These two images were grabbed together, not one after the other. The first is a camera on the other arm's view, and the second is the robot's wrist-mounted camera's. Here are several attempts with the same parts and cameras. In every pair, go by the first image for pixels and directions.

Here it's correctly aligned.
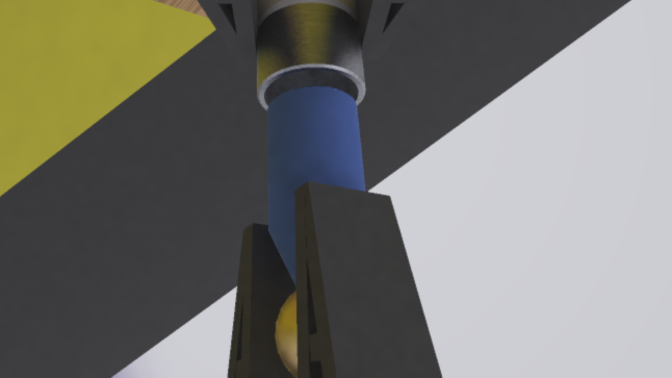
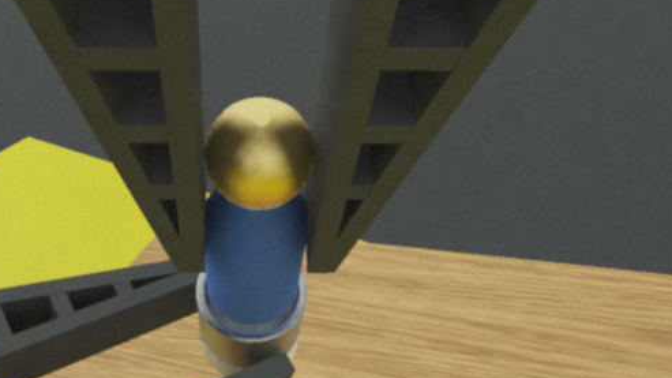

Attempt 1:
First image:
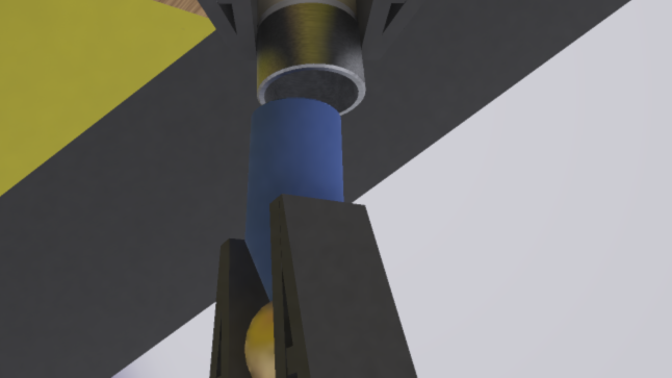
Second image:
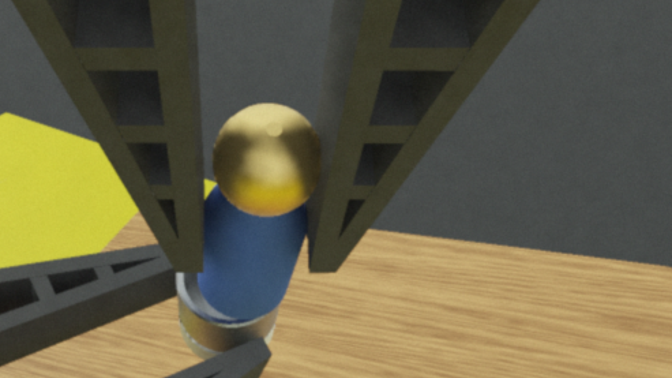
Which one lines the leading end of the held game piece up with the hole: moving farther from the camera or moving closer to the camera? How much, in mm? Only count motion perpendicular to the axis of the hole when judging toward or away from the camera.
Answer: Closer, 0.7 mm

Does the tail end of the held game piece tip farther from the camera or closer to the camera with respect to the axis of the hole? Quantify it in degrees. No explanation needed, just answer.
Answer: Farther, 1°

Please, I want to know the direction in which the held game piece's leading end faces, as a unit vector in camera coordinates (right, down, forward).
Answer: [0.01, -0.86, 0.51]

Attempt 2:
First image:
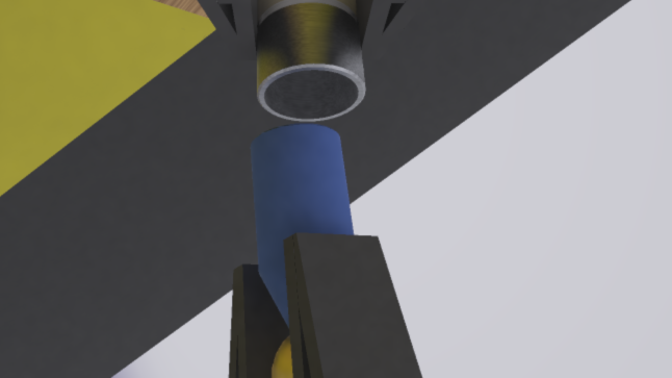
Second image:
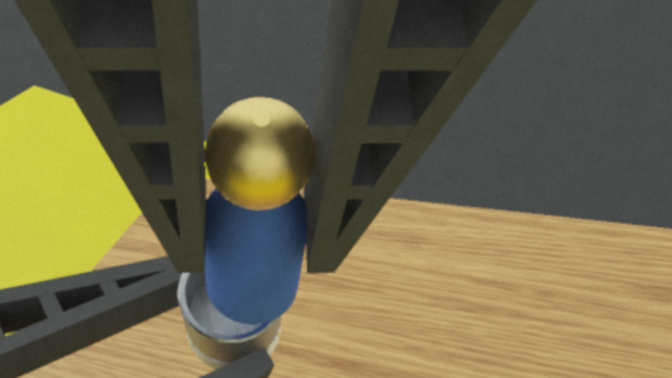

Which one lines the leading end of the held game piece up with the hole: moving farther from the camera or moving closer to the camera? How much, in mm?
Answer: Closer, 2.7 mm

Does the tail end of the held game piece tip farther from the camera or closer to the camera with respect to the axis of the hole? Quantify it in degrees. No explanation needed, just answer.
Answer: Farther, 4°

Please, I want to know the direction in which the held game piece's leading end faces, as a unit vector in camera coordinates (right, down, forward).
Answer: [-0.10, -0.88, 0.47]

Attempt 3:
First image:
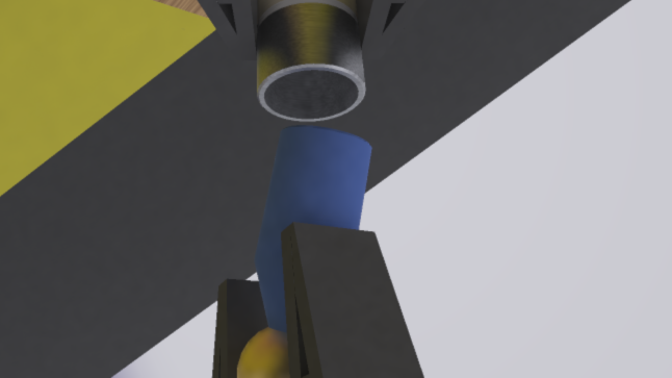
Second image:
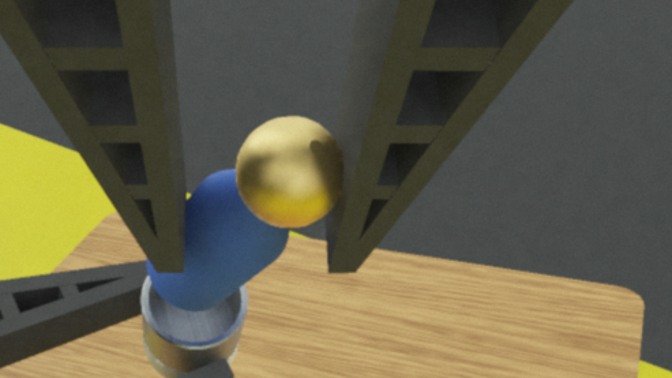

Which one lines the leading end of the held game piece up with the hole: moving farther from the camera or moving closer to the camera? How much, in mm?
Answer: Farther, 0.3 mm

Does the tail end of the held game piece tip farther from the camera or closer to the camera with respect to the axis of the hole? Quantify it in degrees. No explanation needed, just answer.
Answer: Farther, 13°

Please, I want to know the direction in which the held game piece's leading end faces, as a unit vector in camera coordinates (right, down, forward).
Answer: [0.19, -0.94, 0.29]
